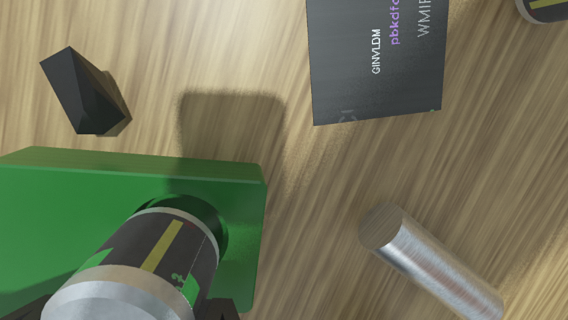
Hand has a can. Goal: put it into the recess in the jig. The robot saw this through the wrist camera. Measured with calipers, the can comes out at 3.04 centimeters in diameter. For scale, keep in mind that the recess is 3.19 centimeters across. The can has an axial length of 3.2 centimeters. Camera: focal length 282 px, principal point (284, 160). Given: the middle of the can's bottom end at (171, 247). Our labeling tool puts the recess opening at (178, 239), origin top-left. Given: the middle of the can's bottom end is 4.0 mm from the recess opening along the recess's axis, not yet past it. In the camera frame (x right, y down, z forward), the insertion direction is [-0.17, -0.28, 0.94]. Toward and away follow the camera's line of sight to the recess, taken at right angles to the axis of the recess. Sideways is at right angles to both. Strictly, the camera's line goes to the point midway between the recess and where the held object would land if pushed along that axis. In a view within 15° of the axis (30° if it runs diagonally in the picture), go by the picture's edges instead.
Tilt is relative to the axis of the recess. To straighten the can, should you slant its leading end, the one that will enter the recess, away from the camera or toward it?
away
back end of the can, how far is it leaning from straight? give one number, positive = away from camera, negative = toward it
+7°
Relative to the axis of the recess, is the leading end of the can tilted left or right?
right
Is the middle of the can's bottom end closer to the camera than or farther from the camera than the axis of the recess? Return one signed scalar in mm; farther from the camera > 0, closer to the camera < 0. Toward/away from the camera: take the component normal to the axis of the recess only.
0.5
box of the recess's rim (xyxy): [124, 194, 228, 281]
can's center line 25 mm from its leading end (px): (128, 317)
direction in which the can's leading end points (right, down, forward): [0.01, -0.34, 0.94]
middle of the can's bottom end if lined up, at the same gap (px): (175, 246)
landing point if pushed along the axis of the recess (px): (173, 240)
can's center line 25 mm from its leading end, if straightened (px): (148, 311)
